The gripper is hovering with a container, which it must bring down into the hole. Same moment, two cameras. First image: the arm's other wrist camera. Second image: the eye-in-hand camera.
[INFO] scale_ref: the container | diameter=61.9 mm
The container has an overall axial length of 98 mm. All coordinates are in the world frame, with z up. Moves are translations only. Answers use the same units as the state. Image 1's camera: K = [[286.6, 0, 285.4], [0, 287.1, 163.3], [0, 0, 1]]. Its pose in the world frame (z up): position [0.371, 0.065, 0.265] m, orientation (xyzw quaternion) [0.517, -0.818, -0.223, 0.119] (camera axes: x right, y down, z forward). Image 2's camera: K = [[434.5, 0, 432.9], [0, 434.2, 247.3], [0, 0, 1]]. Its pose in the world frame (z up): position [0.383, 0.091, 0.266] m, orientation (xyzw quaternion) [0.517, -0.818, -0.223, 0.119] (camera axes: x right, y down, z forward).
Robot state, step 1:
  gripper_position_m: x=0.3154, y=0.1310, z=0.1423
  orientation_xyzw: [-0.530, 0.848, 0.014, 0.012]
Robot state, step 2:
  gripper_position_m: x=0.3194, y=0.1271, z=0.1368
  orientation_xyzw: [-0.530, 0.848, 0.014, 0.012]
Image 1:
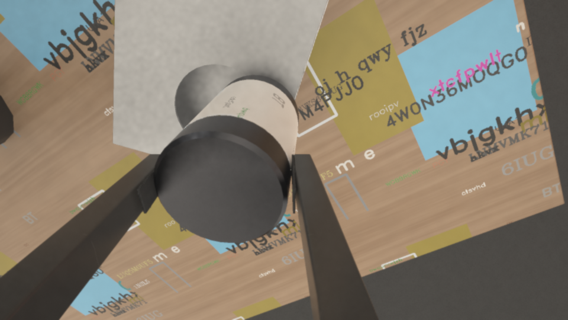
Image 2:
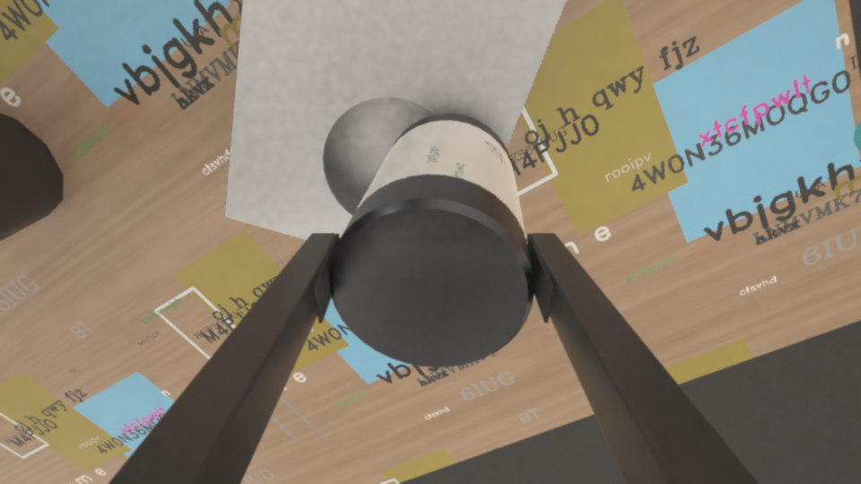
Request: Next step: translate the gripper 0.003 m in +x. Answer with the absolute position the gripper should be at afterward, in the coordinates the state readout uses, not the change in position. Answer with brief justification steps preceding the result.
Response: Now at x=0.3194, y=0.1271, z=0.1368
Move by x=0.0030, y=0.0000, z=0.0000
x: 0.3194 + 0.0030 = 0.3224
y: 0.1271 + 0.0000 = 0.1271
z: 0.1368 + 0.0000 = 0.1368
=> x=0.3224, y=0.1271, z=0.1368

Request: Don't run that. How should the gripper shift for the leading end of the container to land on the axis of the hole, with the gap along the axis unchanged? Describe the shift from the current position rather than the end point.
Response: x=0.0149, y=0.0245, z=0.0000

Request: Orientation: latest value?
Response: [-0.530, 0.848, 0.014, 0.012]
